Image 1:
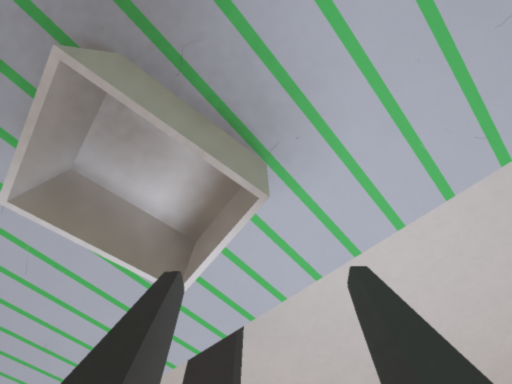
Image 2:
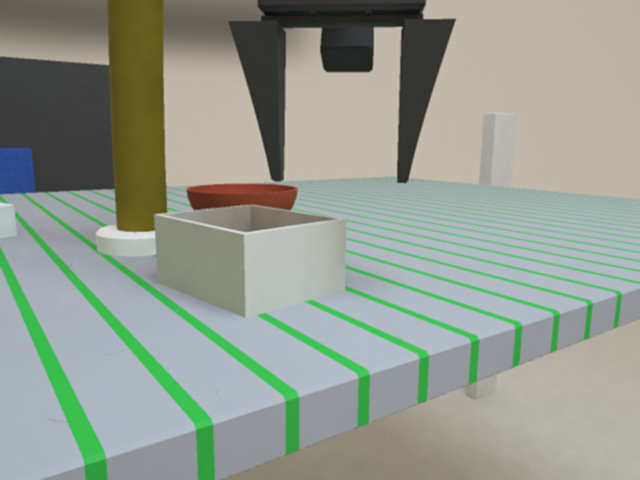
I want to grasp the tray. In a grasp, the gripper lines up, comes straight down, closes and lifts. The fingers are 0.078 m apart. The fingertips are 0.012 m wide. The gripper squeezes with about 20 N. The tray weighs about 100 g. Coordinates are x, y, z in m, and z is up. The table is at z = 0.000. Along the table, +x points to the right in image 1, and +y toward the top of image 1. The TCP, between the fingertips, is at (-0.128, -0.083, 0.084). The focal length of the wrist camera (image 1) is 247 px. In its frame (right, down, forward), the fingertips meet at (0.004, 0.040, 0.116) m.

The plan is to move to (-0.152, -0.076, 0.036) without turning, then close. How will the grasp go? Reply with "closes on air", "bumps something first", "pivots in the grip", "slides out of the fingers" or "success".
success

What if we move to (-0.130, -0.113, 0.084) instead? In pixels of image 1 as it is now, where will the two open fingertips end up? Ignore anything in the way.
(186, 321) and (335, 318)

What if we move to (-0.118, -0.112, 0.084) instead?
(207, 319) and (358, 316)

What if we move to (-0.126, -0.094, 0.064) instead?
(198, 267) and (337, 263)

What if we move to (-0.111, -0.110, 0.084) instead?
(222, 317) and (373, 313)
